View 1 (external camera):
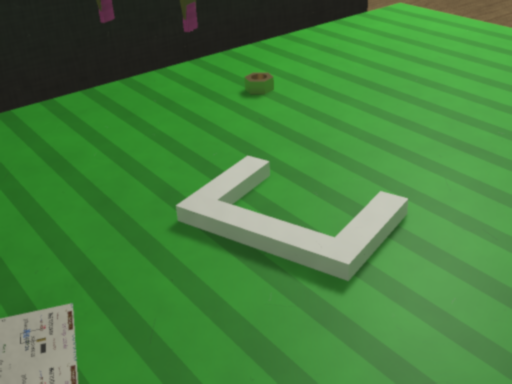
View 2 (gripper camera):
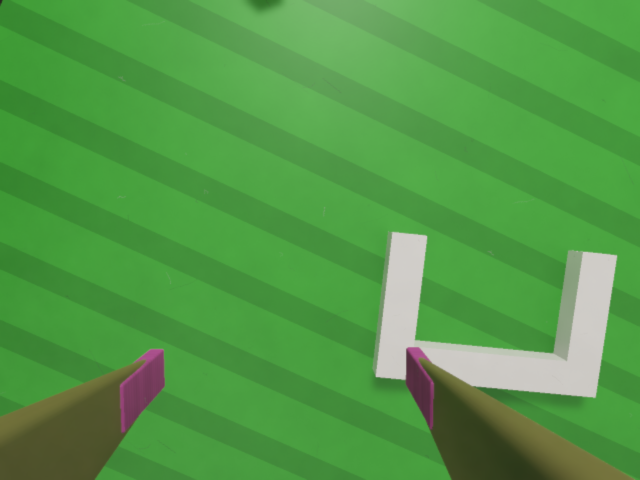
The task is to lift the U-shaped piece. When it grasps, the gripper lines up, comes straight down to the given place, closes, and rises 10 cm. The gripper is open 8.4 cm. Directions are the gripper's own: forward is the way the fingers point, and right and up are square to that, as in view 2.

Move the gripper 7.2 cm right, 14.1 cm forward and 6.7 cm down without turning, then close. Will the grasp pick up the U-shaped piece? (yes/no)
no

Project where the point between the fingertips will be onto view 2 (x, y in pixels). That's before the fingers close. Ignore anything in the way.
(395, 375)

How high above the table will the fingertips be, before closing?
0.7 cm

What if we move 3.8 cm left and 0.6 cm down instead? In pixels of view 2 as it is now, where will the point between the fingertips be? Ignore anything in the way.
(177, 384)

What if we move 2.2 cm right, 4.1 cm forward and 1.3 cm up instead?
(341, 302)

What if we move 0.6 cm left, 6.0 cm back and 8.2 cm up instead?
(219, 40)

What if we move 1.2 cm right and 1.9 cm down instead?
(320, 420)

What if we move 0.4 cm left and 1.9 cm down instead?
(275, 420)

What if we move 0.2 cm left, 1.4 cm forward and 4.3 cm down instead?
(284, 460)
